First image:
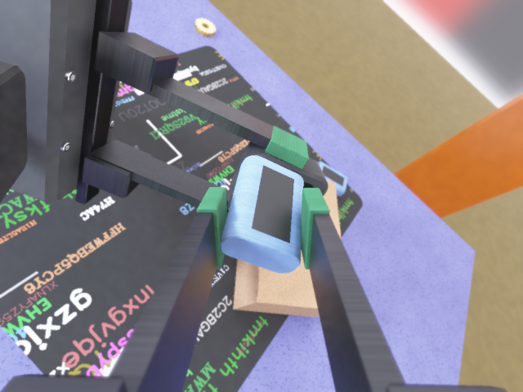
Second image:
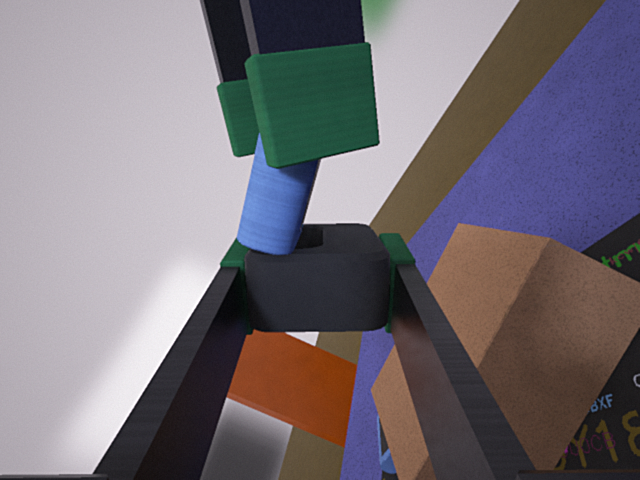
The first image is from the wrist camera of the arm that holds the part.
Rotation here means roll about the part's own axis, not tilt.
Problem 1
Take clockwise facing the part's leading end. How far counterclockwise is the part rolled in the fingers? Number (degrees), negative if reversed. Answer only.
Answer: 27
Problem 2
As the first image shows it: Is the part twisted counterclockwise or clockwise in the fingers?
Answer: clockwise
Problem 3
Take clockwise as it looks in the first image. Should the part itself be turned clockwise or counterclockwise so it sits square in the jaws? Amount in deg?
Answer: 27° counterclockwise
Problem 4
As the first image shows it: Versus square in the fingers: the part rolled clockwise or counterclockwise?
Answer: clockwise
